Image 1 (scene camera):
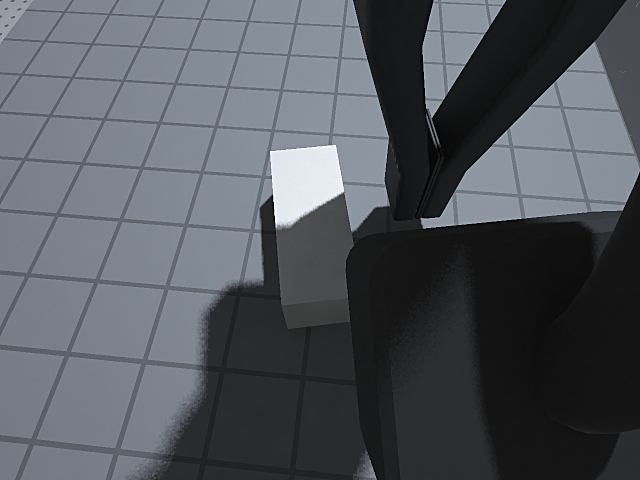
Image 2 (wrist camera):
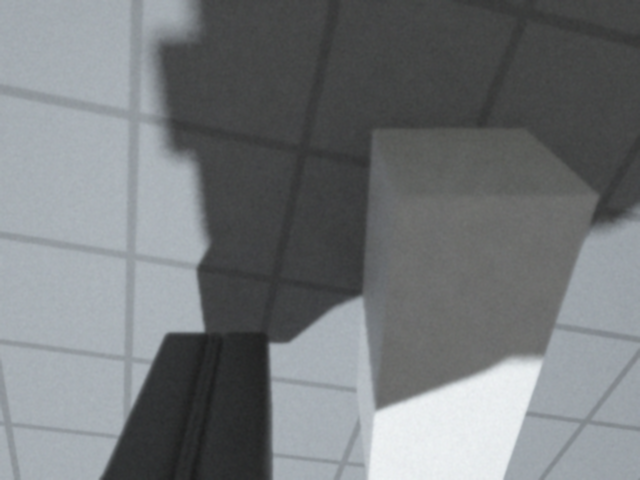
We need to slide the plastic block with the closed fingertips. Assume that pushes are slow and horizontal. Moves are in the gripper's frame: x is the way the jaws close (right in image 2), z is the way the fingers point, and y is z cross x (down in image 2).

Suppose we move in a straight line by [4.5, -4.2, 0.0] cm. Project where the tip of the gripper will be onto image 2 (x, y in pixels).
[467, 199]

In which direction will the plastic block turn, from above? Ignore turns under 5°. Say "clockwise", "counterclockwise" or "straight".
clockwise
